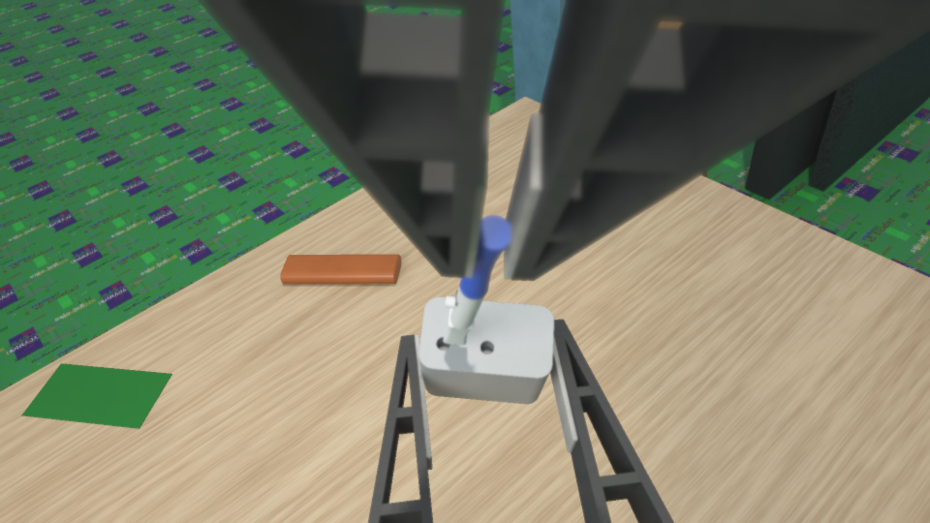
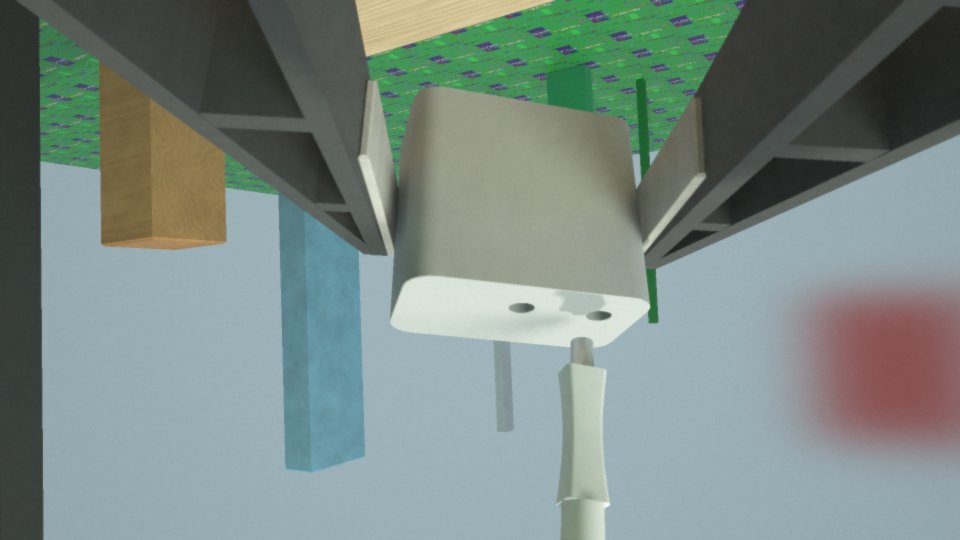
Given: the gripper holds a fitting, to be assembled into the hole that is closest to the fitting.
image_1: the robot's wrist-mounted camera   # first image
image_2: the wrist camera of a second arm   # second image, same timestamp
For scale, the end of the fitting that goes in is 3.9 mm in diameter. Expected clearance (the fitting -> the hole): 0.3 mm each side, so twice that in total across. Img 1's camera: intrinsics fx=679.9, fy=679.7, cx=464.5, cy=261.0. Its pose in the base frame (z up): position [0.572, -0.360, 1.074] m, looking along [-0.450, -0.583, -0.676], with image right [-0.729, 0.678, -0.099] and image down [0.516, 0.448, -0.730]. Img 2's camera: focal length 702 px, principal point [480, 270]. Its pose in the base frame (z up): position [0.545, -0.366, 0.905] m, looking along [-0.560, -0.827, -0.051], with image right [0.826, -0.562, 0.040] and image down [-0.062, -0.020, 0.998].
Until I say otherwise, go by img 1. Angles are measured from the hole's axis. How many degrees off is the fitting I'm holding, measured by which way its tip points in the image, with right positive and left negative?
-5°
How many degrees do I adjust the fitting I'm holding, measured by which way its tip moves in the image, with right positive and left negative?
5°
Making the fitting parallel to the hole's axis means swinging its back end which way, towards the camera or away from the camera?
Away
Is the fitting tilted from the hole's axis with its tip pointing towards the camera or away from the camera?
Away
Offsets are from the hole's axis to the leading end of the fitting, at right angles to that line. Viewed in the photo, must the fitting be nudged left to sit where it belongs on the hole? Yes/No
Yes
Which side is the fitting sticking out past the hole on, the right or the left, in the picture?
right
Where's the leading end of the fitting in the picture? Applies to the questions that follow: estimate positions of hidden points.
[453, 339]
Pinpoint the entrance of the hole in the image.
[443, 343]
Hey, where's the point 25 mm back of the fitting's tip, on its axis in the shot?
[461, 320]
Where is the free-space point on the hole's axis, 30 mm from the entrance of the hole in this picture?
[440, 311]
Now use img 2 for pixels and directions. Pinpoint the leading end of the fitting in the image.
[581, 341]
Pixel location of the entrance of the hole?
[598, 316]
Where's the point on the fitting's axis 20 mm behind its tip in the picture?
[582, 456]
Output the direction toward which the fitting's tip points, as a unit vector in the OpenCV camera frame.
[0.07, -0.84, 0.54]
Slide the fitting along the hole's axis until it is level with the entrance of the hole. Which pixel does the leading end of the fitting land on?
[580, 314]
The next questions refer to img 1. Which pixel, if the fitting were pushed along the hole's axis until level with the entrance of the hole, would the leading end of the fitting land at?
[454, 344]
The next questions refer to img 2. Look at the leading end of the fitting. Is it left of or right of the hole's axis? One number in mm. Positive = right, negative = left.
-3.2
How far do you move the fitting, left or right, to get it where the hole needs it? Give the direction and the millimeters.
3.2 mm right
